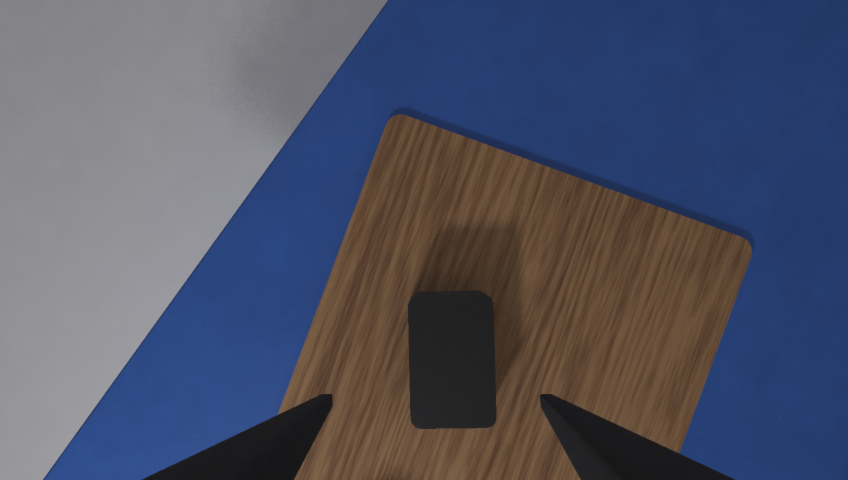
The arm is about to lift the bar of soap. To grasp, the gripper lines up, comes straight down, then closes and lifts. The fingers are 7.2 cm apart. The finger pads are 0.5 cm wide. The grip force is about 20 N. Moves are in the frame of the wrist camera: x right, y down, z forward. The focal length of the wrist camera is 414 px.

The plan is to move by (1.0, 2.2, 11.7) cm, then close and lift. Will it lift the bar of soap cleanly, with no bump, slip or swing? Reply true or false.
false
